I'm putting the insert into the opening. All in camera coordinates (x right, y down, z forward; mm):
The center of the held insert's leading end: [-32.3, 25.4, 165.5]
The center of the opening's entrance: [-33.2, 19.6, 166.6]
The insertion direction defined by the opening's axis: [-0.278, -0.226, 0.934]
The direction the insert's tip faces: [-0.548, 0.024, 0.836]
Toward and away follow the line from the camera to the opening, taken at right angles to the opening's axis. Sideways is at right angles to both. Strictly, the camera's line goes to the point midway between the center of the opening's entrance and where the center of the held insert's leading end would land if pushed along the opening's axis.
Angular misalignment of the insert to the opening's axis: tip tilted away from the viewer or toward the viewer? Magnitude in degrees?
Away, 10 deg
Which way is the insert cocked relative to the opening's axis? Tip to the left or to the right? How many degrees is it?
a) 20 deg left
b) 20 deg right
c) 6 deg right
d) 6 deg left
a
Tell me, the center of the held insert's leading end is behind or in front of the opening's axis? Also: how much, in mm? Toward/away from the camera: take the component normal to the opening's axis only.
Behind, 5.3 mm
